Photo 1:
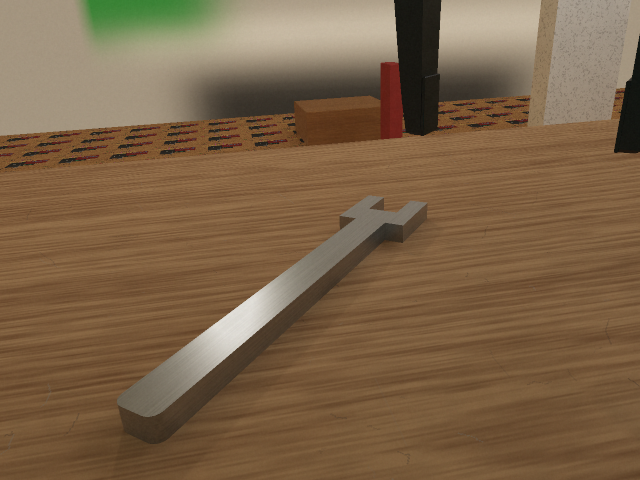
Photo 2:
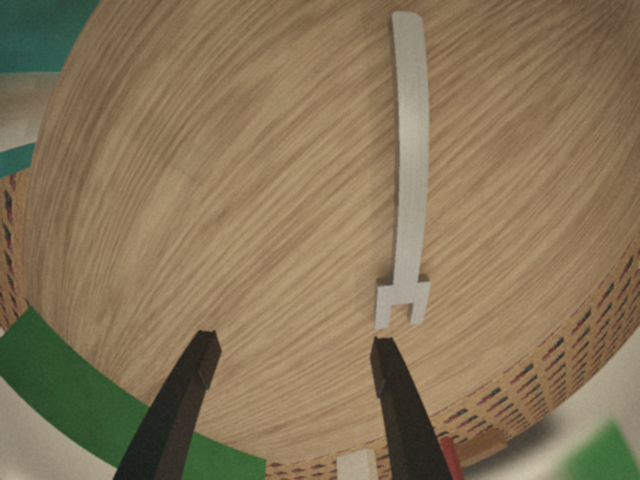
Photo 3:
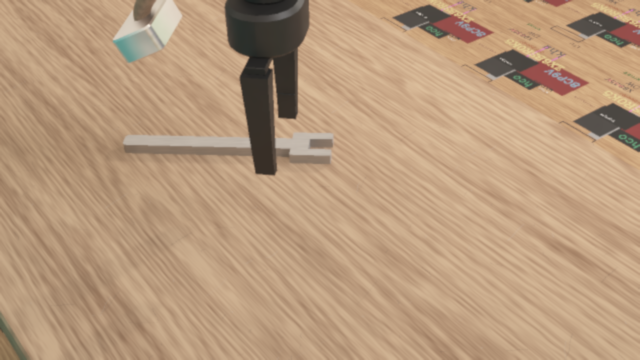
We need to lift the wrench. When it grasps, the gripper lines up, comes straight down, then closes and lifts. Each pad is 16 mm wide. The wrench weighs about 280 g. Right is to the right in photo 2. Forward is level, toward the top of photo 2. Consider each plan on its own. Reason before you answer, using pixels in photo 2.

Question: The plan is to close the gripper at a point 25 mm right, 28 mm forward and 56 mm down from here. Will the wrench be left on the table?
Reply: Open fingertips: (278, 242) and (400, 245)
Their height above the table: 0 mm
Way in: a finger hits the wrench at (403, 263).
Answer: Yes.

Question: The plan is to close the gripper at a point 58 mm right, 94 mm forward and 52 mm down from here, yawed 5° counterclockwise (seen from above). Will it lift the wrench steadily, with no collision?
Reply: Open fingertips: (333, 135) and (466, 137)
Their height above the table: 5 mm
Way in: clear.
The fingers overlap it by 5 mm from their tips.
Width at the pads: 16 mm
Once gripped, the pads press on it head-on.
Weight: about 280 g
Center of mass: (409, 204), 40 mm horizontally from the middle of where it's gripped
The pads can hold that.
Answer: Yes
